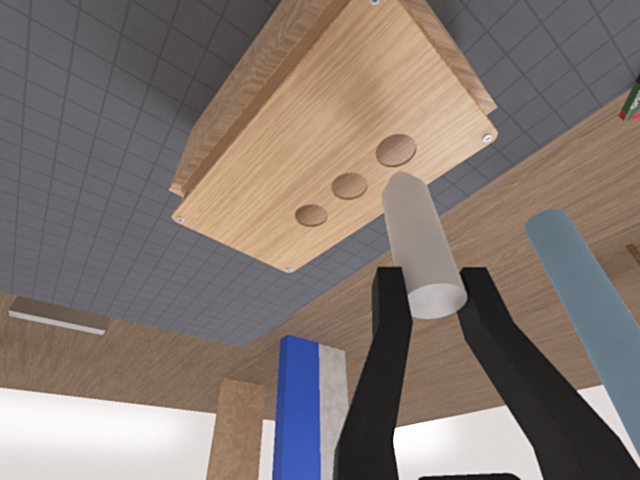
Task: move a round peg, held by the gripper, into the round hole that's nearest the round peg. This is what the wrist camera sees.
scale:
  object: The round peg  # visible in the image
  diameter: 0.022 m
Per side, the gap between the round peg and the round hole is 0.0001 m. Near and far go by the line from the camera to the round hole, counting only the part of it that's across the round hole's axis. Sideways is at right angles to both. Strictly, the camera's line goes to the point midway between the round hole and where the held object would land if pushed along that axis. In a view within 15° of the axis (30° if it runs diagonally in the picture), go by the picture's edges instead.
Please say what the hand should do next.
Swing the round peg's back end 6 degrees further from the camera, pivoting on its tip. Shift the round peg 1 mm to the right and 1 mm further from the camera. Then guide it straight in.
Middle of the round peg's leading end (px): [399, 179]
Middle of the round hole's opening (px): [395, 151]
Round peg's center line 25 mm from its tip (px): [409, 212]
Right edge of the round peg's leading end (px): [409, 176]
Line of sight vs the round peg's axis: 38 degrees
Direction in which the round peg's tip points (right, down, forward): [0.00, -0.72, 0.70]
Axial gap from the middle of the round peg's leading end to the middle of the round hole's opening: 23 mm
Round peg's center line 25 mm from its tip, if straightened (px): [409, 215]
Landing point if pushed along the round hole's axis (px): [393, 151]
